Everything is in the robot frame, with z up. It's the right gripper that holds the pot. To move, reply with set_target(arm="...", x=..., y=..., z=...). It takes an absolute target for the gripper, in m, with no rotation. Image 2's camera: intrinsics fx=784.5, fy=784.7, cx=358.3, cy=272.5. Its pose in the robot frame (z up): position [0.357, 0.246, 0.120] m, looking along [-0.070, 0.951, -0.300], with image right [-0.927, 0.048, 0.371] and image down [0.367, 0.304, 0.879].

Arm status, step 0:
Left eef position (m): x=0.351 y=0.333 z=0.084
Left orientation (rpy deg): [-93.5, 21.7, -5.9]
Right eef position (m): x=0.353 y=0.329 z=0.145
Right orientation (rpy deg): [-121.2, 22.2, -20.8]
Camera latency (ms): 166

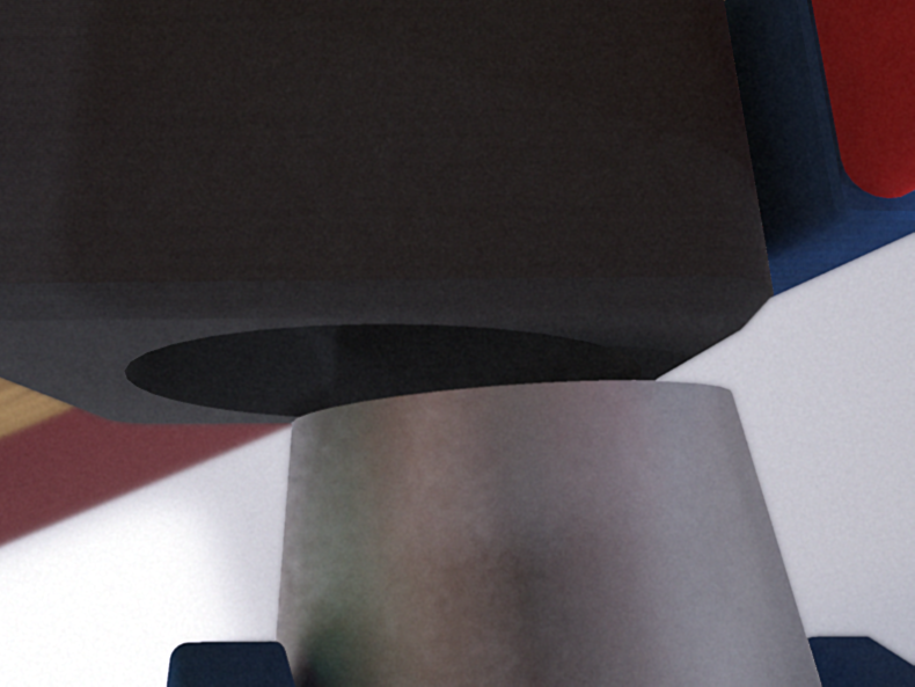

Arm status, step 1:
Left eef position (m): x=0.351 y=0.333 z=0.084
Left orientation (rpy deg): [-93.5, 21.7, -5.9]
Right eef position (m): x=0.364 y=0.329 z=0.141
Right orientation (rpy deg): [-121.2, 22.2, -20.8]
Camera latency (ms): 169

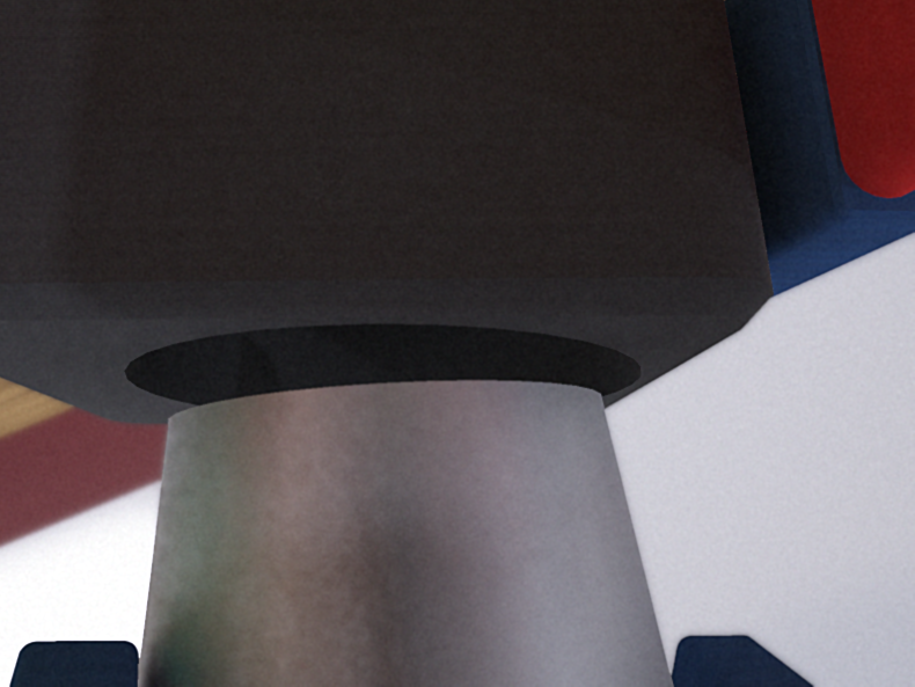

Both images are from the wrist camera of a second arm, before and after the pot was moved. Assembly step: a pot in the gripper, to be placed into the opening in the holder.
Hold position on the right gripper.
set_target(arm="right", x=0.364, y=0.329, z=0.141)
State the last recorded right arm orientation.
[-121.2, 22.2, -20.8]
